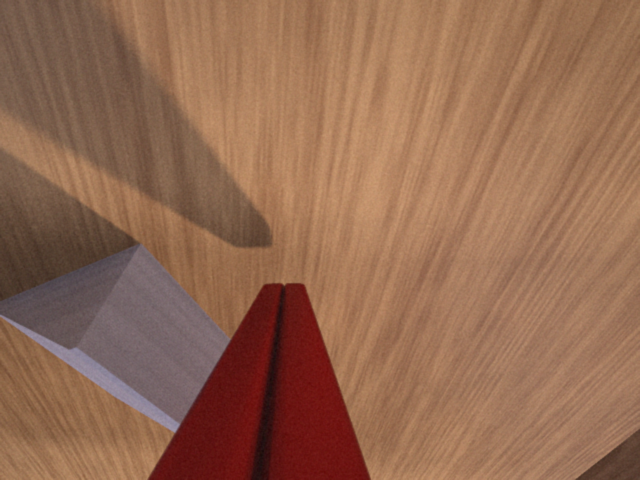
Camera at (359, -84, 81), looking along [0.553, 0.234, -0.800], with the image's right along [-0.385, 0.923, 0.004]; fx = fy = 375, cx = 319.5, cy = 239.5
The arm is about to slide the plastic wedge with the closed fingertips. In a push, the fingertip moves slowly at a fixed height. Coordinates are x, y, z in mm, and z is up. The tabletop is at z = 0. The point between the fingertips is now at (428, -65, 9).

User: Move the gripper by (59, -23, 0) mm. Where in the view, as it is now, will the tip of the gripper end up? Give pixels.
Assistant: (164, 387)

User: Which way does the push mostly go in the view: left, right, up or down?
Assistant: left

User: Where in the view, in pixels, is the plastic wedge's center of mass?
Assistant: (132, 353)

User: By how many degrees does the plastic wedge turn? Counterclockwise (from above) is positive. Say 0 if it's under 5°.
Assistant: -47

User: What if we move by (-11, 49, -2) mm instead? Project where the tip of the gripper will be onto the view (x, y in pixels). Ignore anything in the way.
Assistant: (460, 307)

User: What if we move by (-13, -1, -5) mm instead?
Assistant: (301, 239)

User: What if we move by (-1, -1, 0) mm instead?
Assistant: (283, 285)

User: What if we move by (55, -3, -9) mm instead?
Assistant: (229, 371)

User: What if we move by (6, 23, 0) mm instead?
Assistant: (351, 325)
